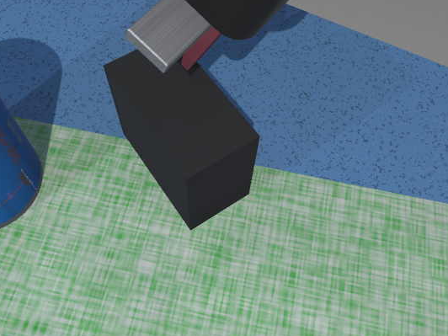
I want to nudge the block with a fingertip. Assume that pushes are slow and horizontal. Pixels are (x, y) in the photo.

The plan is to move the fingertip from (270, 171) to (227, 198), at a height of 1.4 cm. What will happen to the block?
It slides, and turns clockwise by about 20° (seen from above).
